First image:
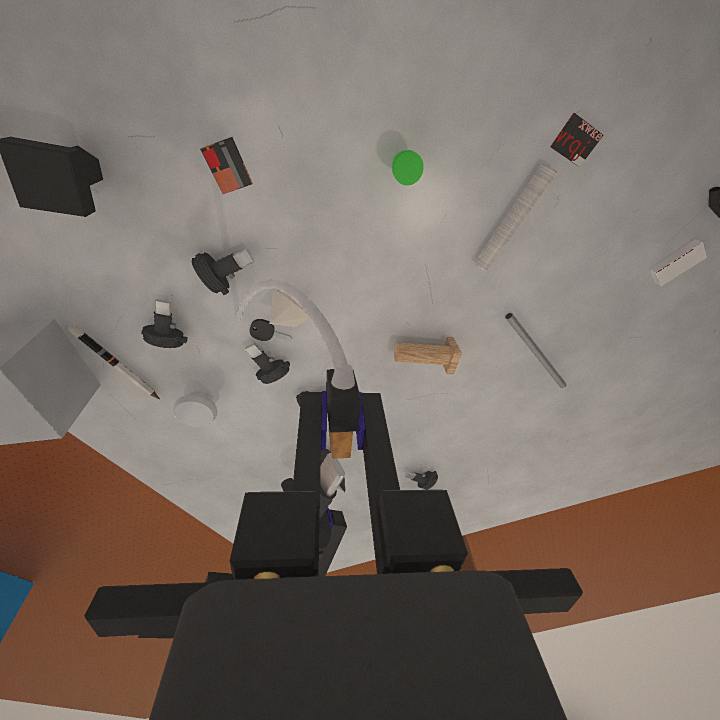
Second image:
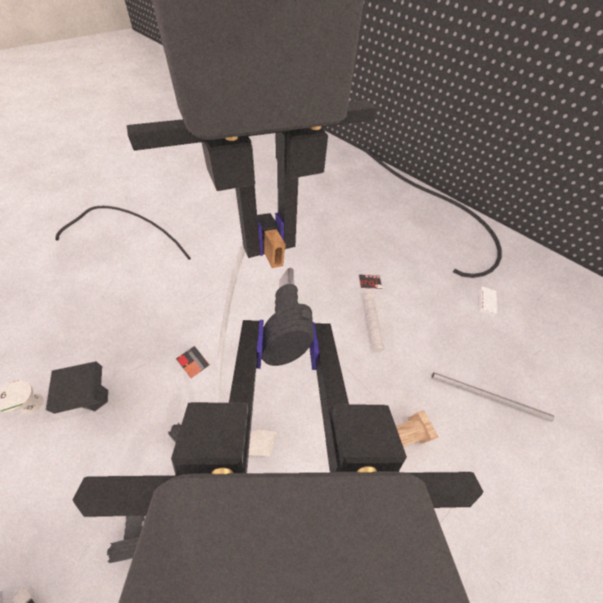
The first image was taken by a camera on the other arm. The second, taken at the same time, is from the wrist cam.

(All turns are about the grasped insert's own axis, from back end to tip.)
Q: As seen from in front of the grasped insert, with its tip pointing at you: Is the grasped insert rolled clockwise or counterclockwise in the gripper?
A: counterclockwise
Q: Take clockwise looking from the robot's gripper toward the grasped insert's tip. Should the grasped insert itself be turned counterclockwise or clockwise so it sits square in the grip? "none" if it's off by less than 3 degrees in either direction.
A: counterclockwise
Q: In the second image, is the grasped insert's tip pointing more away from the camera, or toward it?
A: away
